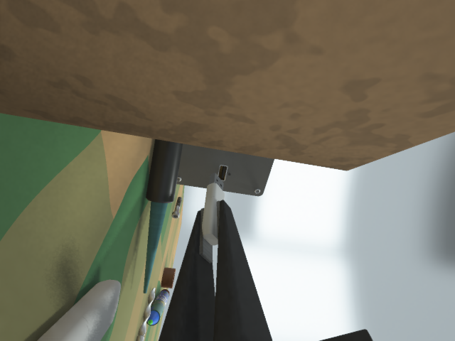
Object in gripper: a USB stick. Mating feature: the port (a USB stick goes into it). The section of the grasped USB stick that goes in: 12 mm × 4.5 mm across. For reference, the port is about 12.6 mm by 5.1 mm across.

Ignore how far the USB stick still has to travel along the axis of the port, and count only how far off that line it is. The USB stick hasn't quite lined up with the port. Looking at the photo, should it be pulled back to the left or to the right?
It should be pulled back to the right.

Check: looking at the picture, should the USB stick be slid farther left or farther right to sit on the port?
Farther right

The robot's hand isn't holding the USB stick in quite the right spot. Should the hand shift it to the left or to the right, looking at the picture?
It should shift it to the right.

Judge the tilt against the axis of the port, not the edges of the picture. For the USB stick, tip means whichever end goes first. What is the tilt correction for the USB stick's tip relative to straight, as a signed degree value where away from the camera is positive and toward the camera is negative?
+7°

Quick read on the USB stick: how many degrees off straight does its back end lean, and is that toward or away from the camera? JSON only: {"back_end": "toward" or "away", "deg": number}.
{"back_end": "away", "deg": 7}

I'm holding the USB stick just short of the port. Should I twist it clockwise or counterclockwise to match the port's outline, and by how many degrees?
Clockwise, 41 degrees.

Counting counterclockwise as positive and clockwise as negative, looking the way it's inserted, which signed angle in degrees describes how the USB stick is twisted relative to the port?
41°

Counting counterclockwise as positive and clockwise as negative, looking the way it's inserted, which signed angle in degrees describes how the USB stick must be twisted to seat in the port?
-41°
